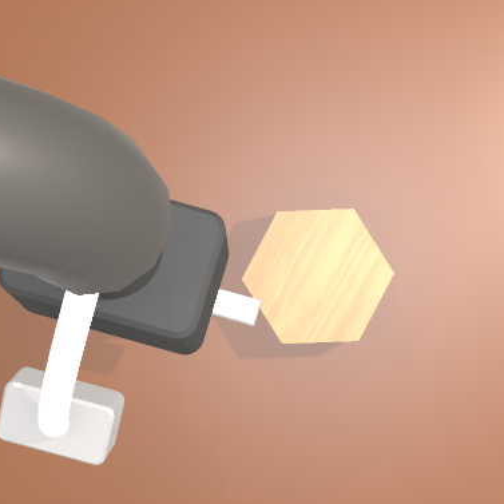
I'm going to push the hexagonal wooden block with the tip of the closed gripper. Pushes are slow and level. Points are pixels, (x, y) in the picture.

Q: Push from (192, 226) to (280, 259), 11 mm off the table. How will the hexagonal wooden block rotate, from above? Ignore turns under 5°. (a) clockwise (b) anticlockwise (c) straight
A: c
